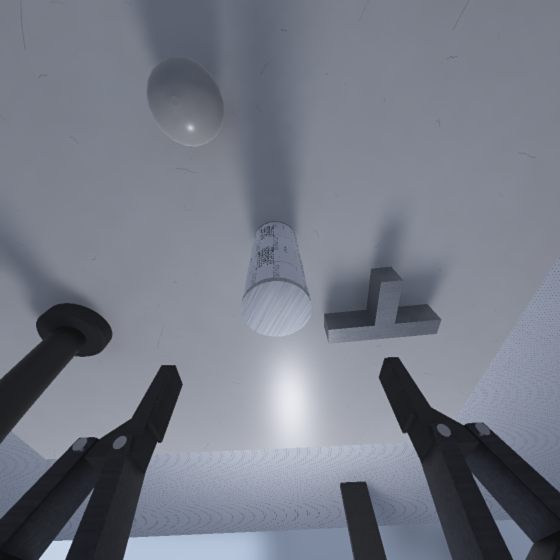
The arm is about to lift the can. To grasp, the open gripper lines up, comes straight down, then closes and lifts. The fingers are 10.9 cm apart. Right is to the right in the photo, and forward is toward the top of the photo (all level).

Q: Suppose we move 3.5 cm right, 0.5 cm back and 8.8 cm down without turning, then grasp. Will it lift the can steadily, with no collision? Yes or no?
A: No

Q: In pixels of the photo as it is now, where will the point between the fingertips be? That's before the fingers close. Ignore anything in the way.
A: (318, 288)

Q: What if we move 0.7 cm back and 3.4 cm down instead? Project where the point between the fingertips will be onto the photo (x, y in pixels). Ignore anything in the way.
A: (279, 336)

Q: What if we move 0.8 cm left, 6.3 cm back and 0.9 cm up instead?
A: (269, 446)

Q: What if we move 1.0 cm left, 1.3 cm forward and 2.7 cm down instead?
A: (263, 319)

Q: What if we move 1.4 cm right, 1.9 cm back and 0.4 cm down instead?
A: (304, 385)
